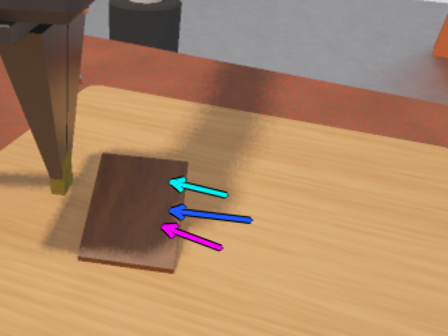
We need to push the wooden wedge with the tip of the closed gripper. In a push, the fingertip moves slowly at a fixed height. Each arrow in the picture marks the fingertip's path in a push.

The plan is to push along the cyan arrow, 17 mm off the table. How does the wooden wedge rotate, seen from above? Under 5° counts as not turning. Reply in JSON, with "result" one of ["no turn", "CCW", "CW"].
{"result": "CCW"}
